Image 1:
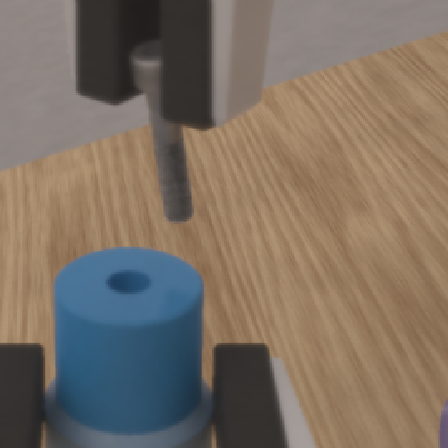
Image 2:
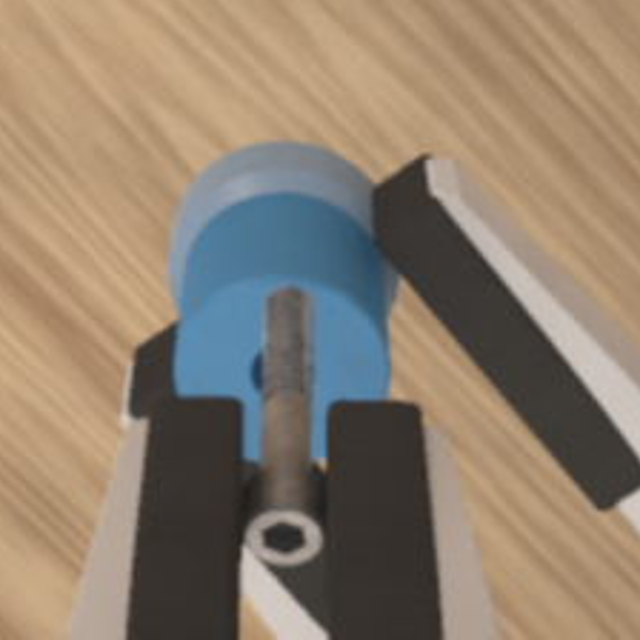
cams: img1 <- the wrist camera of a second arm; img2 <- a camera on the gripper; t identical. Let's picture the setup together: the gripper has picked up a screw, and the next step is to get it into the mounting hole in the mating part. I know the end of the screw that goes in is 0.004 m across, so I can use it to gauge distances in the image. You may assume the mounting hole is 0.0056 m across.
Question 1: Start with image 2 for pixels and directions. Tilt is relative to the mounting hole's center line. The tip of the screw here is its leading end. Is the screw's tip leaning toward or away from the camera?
It's leaning toward the camera.

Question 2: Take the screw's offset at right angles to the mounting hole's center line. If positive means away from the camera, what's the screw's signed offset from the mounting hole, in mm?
-10 mm

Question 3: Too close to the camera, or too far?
Too close.
